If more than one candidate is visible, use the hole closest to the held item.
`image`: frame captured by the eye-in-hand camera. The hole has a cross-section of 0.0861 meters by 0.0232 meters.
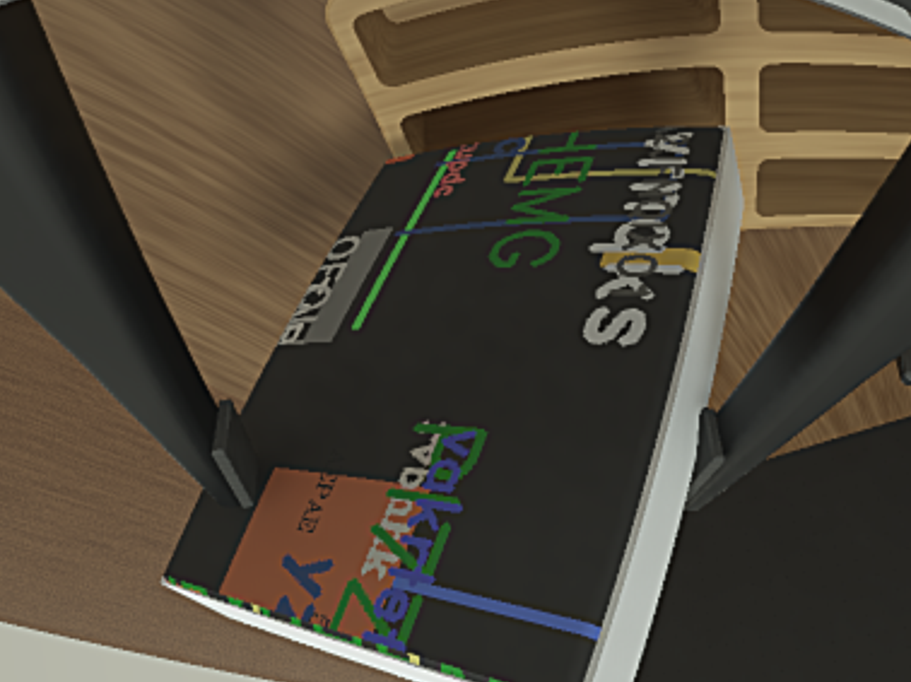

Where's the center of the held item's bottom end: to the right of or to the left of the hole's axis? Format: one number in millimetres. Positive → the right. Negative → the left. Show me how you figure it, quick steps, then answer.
Leading end at (553, 170), hole at (566, 117)
Gap along the axis ≈ 29.6 mm
Pushed straight in, it lands at (539, 109)
Its miss has a component of 24.7 px to the left
Scale that way ≈ 3.78 px/mm
Offset = 24.7 / 3.78 = 6.5 mm
Final answer: -6.5
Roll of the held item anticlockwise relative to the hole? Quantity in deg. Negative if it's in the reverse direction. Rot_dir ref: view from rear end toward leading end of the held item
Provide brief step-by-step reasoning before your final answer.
Across its leading end, its midline runs from (404, 188) to (735, 166)
Matched to the hole, that would run from (394, 170) to (737, 189)
So it's rolled about 9° anticlockwise
Final answer: 9
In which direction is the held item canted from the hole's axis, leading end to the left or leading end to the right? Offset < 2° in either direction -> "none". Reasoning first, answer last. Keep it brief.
Leading end at (553, 170)
50 mm back along its center line: (486, 324)
If it were straight, that would be at (581, 324)
The difference has a component of 94.4 px to the left
At about 5.22 px/mm, that's 94.4 / 5.22 = 18.1 mm
Its rear end leans asin(18.1 / 50) = 21° that way, so its leading end points to the right
Final answer: right
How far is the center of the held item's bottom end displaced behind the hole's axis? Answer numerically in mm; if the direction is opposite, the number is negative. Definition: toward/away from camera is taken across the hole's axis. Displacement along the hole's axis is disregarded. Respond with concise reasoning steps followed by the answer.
Leading end at (553, 170), hole at (566, 117)
Gap along the axis ≈ 29.6 mm
Pushed straight in, it lands at (539, 109)
Its miss has a component of 13.3 px toward the viewer
Scale that way ≈ 3.05 px/mm
Offset = 13.3 / 3.05 = 4.4 mm
Final answer: -4.4
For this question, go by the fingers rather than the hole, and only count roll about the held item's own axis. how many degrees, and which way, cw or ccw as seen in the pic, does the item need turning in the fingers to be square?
29° cw
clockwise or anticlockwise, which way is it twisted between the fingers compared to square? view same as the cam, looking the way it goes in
anticlockwise
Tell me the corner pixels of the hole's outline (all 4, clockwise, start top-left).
(396, 118), (723, 64), (725, 134), (424, 180)
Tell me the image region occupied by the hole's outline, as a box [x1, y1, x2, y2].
[396, 64, 725, 180]
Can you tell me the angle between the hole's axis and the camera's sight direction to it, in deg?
32
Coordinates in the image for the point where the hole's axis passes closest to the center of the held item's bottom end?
(583, 179)
